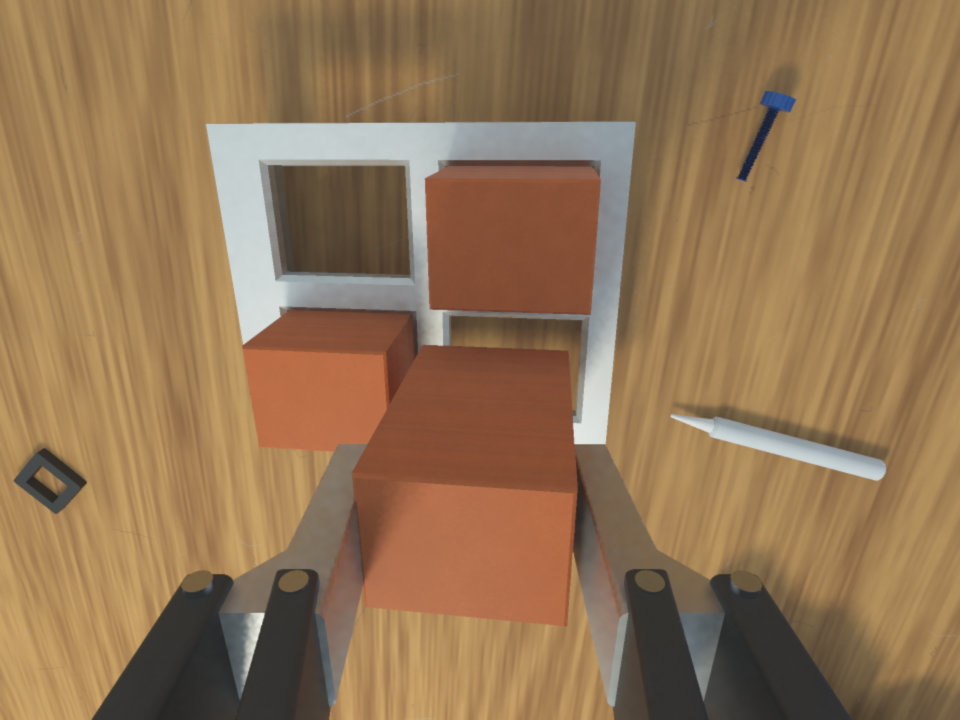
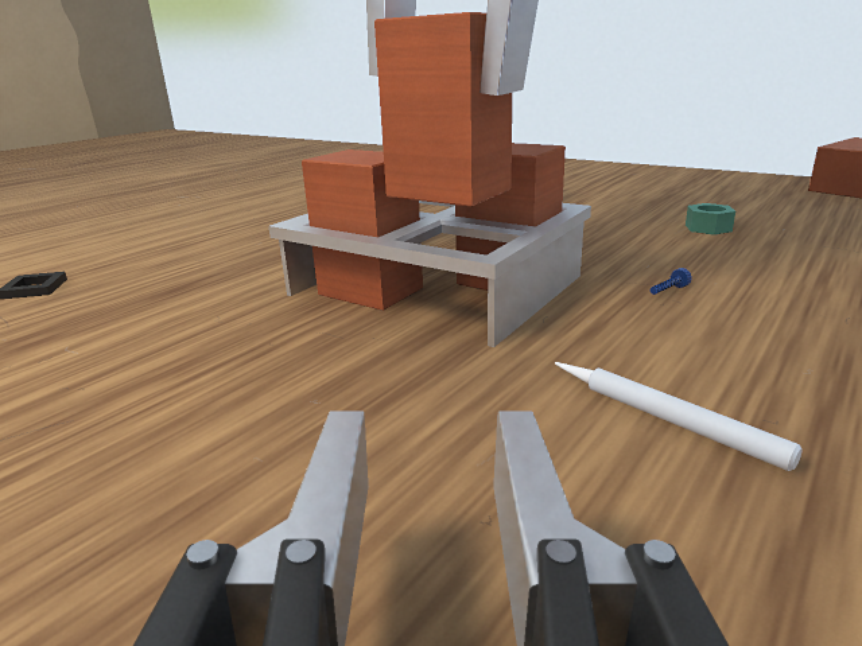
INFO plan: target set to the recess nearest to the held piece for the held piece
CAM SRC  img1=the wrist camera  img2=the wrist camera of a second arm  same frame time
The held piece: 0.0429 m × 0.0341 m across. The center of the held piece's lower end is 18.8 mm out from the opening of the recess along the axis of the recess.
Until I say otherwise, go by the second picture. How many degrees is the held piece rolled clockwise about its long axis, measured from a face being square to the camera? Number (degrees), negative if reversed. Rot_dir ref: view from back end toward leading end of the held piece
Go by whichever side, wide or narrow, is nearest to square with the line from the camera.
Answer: 32.5

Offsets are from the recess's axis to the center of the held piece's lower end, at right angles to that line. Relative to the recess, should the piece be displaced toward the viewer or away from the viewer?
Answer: Toward the viewer

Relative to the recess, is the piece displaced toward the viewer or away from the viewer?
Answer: Away from the viewer

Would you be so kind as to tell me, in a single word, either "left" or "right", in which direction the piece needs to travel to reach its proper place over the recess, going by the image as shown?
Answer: right

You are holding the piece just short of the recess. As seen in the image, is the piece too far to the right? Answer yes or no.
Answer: No
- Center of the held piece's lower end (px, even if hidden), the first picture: x=494, y=398
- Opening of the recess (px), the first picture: x=513, y=369
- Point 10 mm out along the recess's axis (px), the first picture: x=511, y=381
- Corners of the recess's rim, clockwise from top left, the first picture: x=447, y=317, x=583, y=322, x=576, y=418, x=450, y=411
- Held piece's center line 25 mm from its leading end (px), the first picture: x=485, y=440
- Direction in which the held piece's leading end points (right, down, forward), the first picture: [0.13, -0.38, 0.91]
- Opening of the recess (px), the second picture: x=461, y=235
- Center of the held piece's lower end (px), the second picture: x=449, y=193
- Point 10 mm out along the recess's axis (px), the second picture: x=460, y=213
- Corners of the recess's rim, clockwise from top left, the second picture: x=399, y=239, x=441, y=220, x=522, y=231, x=484, y=253
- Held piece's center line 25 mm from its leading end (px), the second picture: x=447, y=134
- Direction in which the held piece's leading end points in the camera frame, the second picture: [0.04, 0.91, 0.42]
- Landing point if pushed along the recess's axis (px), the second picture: x=450, y=235
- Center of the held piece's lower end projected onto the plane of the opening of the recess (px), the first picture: x=499, y=373

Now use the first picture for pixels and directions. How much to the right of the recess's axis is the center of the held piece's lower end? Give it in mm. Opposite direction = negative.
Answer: -4.4
